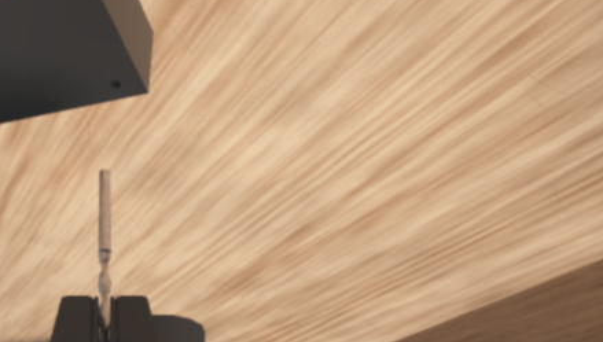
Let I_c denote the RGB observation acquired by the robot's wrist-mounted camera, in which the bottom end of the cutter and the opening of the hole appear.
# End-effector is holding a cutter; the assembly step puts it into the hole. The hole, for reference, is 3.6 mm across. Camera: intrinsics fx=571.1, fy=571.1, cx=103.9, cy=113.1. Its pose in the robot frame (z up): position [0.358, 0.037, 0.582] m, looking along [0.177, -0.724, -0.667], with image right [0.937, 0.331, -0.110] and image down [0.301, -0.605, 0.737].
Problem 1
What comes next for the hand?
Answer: Tilt the cutter's rear end 6° to the left and 8° further from the camera, pivoting on its leading end. Shift the cutter 0.5 mm to the left and 4.9 mm further from the camera. Then push it straight in.
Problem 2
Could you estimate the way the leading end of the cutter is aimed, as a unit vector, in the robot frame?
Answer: [-0.06, -0.15, -0.99]
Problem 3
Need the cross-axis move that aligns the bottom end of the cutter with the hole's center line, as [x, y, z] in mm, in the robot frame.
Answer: [0.8, -4.8, 0.0]
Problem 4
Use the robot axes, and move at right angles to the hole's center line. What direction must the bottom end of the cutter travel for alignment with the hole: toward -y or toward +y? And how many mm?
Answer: -y, 4.8 mm
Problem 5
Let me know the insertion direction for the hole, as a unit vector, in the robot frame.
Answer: [0.00, 0.00, -1.00]
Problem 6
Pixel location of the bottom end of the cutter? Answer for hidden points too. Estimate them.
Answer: [104, 171]
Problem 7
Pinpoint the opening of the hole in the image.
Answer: [115, 84]
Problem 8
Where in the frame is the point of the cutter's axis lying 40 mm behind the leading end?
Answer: [104, 301]
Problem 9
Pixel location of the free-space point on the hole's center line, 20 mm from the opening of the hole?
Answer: [108, 130]
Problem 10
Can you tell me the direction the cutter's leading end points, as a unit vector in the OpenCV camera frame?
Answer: [0.00, -0.65, 0.76]
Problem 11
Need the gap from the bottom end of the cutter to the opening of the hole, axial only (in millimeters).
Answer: 39.4 mm
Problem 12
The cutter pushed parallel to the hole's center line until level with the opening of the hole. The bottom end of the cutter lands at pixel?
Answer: [118, 74]
